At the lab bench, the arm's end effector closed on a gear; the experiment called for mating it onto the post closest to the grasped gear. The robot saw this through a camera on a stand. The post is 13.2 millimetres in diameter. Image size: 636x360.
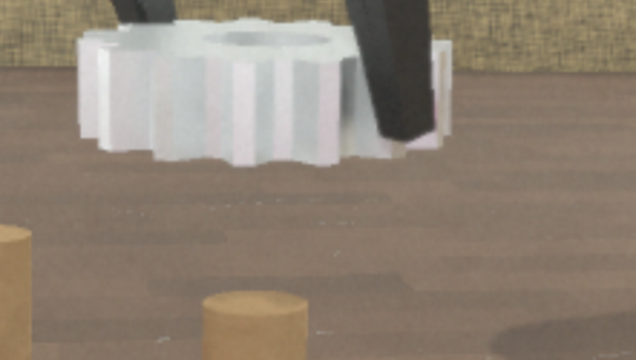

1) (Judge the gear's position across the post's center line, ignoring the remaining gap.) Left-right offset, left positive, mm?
-0.9 mm

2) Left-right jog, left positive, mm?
0.9 mm

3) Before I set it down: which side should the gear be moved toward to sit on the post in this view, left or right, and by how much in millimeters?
Left, 0.9 millimeters
